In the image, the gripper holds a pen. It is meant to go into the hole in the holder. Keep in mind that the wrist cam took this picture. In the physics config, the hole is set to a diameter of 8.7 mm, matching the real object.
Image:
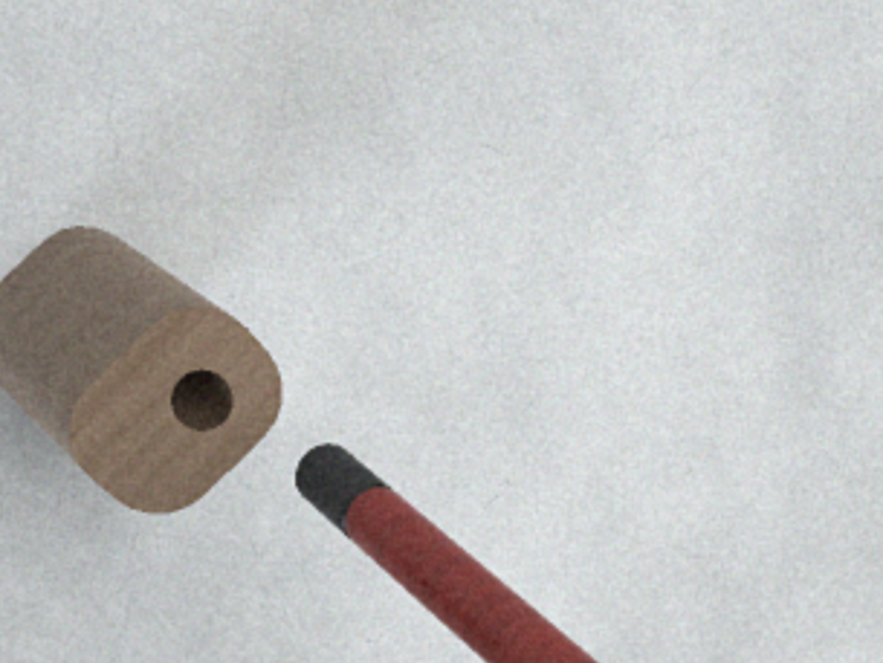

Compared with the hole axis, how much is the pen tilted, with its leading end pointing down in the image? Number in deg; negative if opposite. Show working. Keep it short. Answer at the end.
Leading end at [321, 470]
30 mm back along its center line: [444, 578]
If it were straight, that would be at [434, 558]
The difference has a component of 23.1 px down in the image
At about 7.65 px/mm, that's 23.1 / 7.65 = 3.0 mm
Its rear end leans asin(3.0 / 30) = 6° that way, so its leading end points up in the image
Answer: -6

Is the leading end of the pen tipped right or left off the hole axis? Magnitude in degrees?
2° left

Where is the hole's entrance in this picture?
[202, 400]

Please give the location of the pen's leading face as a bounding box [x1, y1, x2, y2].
[298, 447, 343, 493]

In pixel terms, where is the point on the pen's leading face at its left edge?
[298, 477]

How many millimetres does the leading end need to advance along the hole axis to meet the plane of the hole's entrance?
31.1 mm

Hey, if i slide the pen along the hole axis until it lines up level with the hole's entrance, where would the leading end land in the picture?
[225, 396]

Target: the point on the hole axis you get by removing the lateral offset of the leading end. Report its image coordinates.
[296, 476]
